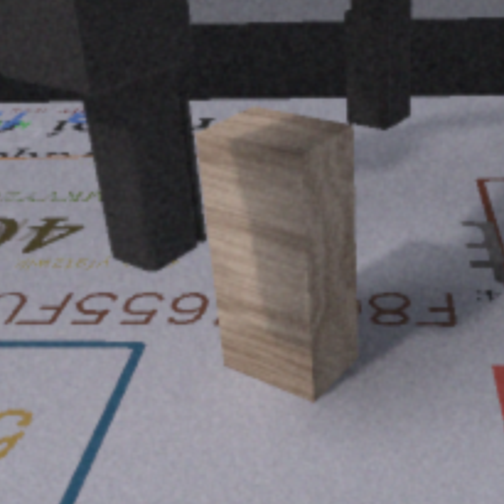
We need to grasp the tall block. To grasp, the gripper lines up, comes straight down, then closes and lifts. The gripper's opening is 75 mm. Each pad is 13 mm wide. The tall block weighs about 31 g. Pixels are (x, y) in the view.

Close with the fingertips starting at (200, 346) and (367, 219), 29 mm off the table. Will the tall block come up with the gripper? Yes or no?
Yes
